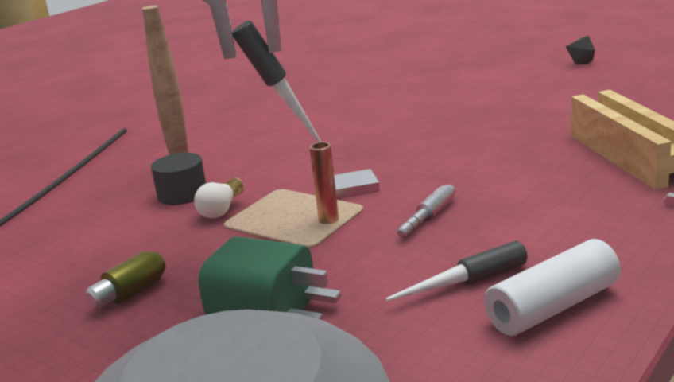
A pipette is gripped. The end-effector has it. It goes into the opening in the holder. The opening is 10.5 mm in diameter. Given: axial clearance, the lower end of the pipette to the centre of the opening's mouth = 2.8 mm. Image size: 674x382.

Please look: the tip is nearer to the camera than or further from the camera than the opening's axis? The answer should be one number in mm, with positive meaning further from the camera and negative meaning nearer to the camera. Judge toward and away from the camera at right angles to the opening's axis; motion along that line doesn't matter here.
-1.2

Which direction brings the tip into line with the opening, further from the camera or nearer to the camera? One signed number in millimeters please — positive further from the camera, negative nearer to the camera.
1.2

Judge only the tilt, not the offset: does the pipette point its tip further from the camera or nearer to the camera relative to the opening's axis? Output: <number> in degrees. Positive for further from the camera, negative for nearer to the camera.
1

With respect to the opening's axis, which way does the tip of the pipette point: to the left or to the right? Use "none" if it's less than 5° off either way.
right

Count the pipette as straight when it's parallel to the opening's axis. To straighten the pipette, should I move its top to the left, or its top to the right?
Top to the right
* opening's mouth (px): (320, 145)
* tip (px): (319, 141)
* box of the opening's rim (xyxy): [311, 142, 328, 148]
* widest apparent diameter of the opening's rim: 17 px
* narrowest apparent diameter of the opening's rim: 6 px
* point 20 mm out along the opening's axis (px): (316, 114)
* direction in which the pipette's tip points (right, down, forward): [0.53, 0.75, 0.39]
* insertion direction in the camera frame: [0.10, 0.91, 0.41]
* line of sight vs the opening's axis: 69°
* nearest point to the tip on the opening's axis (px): (319, 141)
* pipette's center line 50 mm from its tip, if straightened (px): (310, 62)
